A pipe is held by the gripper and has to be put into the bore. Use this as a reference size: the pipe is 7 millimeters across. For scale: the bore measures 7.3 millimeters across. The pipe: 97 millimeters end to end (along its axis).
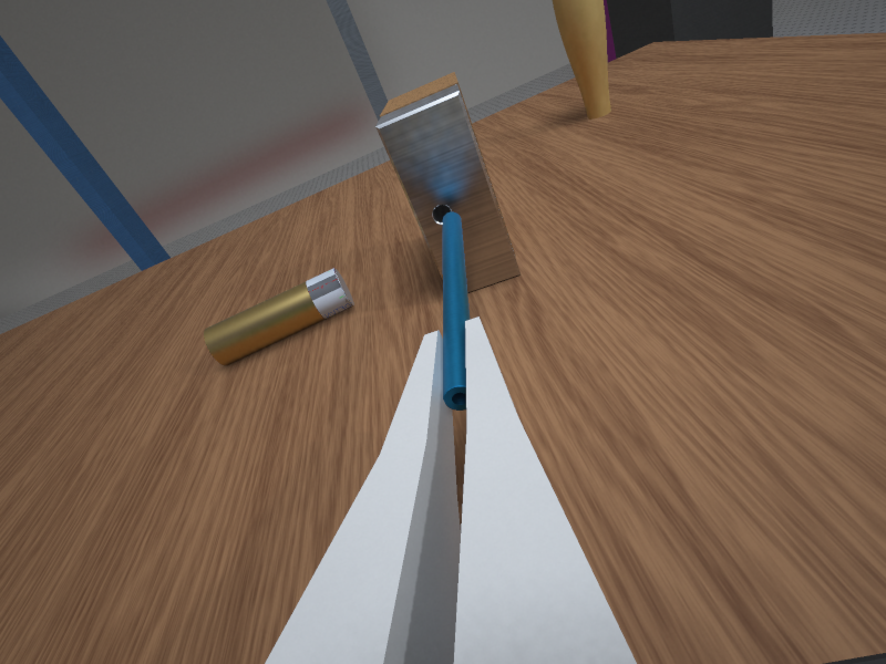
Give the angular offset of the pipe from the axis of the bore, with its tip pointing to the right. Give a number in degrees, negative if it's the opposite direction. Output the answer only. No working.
1
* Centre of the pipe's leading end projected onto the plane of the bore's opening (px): (451, 210)
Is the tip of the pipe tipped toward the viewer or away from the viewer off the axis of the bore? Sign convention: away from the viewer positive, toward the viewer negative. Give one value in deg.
-1
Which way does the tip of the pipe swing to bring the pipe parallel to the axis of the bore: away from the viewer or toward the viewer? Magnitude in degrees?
Away, 1 degree
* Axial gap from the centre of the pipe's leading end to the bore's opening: 0.011 m
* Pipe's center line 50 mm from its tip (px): (455, 286)
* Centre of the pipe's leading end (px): (451, 221)
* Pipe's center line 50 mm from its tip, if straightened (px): (456, 282)
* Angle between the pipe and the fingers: 4 degrees
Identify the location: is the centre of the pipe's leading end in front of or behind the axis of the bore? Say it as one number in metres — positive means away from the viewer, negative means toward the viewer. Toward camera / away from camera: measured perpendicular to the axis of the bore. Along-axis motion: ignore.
-0.001
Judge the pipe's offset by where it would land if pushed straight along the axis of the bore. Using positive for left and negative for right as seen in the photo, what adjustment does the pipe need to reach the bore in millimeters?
+4 mm
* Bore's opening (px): (442, 214)
